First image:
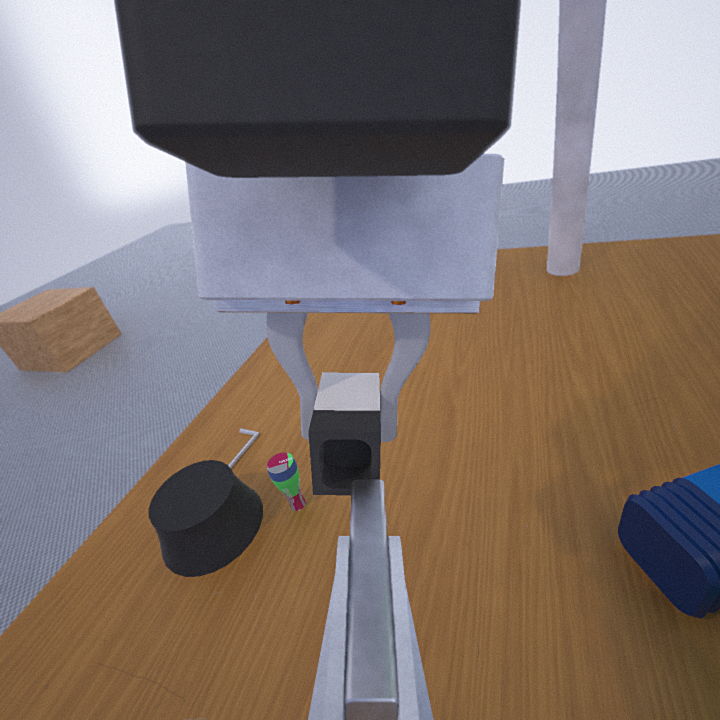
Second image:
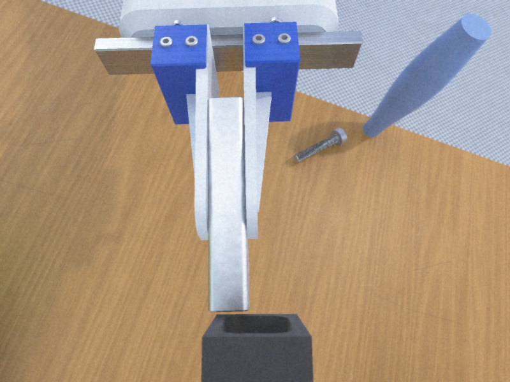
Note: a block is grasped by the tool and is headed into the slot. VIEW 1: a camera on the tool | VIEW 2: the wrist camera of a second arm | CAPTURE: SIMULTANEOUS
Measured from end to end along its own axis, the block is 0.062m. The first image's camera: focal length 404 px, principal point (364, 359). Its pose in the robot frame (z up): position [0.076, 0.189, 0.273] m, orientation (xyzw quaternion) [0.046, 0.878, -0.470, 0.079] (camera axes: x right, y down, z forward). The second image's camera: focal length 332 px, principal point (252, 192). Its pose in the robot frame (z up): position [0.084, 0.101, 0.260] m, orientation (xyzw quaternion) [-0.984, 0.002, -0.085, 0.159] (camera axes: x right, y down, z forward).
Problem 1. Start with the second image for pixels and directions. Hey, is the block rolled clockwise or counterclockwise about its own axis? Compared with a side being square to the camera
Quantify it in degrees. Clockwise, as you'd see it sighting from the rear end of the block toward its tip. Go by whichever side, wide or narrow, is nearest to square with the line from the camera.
Clockwise, 4.6°

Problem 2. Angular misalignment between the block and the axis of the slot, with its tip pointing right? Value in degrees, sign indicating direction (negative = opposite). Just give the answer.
1.2

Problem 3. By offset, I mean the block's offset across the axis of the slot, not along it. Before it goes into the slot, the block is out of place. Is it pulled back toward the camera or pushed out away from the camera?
Pushed out

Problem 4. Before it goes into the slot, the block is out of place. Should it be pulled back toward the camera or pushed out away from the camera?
Pulled back

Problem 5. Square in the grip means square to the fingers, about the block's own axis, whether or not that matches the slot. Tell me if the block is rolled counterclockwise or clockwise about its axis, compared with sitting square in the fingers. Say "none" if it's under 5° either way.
none

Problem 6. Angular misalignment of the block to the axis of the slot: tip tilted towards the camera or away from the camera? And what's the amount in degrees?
Towards, 0.4°
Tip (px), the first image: (367, 495)
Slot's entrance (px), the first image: (345, 464)
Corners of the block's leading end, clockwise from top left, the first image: (351, 478), (384, 478), (383, 511), (352, 511)
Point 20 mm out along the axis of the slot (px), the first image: (341, 511)
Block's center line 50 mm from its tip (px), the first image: (370, 655)
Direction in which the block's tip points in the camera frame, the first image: [0.00, -0.44, 0.90]
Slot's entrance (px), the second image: (256, 323)
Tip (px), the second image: (230, 307)
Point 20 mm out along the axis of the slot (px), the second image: (256, 243)
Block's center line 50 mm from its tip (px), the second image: (227, 142)
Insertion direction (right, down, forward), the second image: [0.01, 0.98, -0.18]
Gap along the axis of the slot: 2.1 mm
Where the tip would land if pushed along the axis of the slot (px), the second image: (230, 315)
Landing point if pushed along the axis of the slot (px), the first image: (367, 491)

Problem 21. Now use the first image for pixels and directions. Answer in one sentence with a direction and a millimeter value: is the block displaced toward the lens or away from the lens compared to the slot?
It is displaced 11.1 mm away from the lens.
